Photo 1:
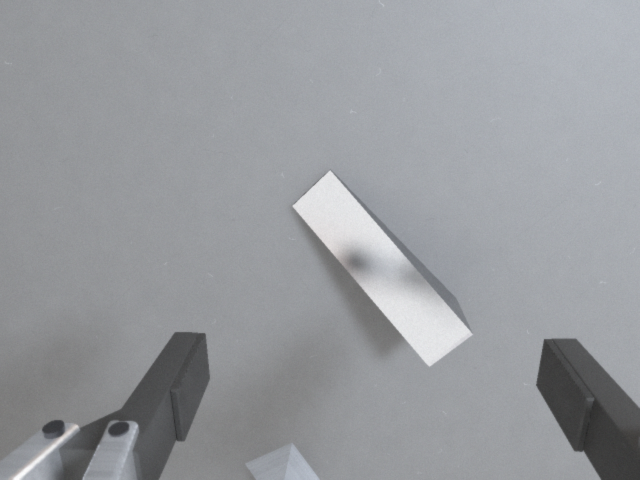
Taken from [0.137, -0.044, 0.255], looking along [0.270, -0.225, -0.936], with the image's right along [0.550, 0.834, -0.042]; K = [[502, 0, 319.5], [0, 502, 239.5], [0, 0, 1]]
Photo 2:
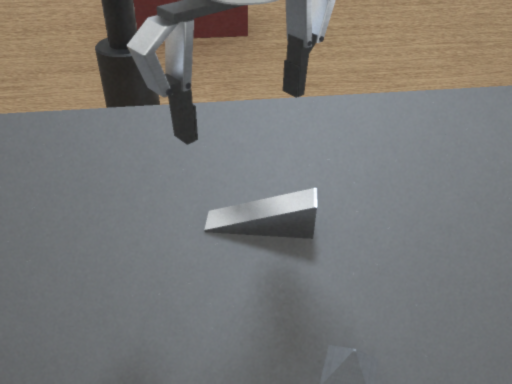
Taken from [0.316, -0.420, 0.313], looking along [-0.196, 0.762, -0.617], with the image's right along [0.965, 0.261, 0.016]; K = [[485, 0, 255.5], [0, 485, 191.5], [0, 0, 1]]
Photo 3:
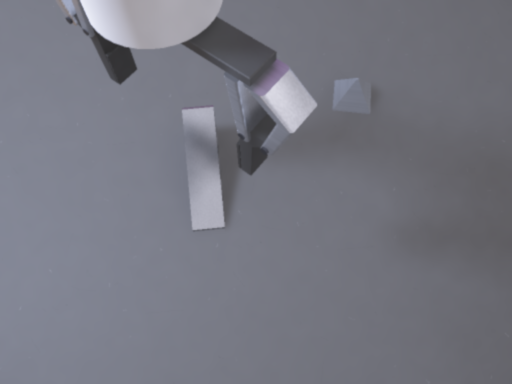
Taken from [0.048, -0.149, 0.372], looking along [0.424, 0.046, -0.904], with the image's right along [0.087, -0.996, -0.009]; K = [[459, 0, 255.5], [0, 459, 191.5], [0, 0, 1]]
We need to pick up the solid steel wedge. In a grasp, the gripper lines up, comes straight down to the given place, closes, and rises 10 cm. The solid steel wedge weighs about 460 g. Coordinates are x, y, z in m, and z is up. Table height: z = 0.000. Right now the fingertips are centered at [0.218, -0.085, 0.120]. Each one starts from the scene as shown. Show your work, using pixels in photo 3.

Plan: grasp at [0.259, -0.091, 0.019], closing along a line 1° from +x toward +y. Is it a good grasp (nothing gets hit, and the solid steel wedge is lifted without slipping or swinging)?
Open fingertips: [210, 196] and [221, 96]
Their height above the table: 0.019 m
Way in: clear.
The fingers overlap it by 0.020 m from their tips.
They meet a corner or a slope.
That's too steep for friction to hold.
Answer: No.

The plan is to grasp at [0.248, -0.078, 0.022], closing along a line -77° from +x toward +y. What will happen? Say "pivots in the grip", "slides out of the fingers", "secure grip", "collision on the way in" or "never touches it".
Open fingertips: [140, 159] and [258, 144]
Their height above the table: 0.022 m
Way in: clear.
The fingers overlap it by 0.008 m from their tips.
Width at the pads: 0.027 m
Once gripped, the pads press on it head-on.
Weight: about 460 g
Center of mass: [203, 156], 0.001 m horizontally from the middle of where it's gripped
The pads can hold that.
Answer: secure grip

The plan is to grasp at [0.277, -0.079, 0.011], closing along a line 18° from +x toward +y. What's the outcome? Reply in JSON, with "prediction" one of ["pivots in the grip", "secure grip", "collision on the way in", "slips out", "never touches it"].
Open fingertips: [196, 86] and [217, 178]
Their height above the table: 0.011 m
Way in: a finger hits the solid steel wedge at [219, 174].
Answer: {"prediction": "collision on the way in"}

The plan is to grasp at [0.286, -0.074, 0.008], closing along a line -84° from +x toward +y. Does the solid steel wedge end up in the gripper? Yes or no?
Open fingertips: [146, 124] and [257, 122]
Their height above the table: 0.008 m
Way in: clear.
The fingers overlap it by 0.030 m from their tips.
Width at the pads: 0.027 m
Once gripped, the pads press on it head-on.
Weight: about 460 g
Center of mass: [203, 156], 0.035 m horizontally from the middle of where it's gripped
The pads can hold that.
Answer: Yes

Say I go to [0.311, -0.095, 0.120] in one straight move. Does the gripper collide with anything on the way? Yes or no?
Path of the gripper's tip: [185, 115] to [218, 13]
Height above the table: 0.120 m to 0.120 m
Nothing is in the way.
Answer: No

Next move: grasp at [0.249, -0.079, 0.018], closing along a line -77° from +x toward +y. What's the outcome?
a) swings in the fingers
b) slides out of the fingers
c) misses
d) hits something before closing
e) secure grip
Open fingertips: [142, 159] and [258, 145]
Their height above the table: 0.018 m
Way in: clear.
The fingers overlap it by 0.012 m from their tips.
Width at the pads: 0.027 m
Once gripped, the pads press on it head-on.
Weight: about 460 g
Center of mass: [203, 156], 0.002 m horizontally from the middle of where it's gripped
The pads can hold that.
Answer: e
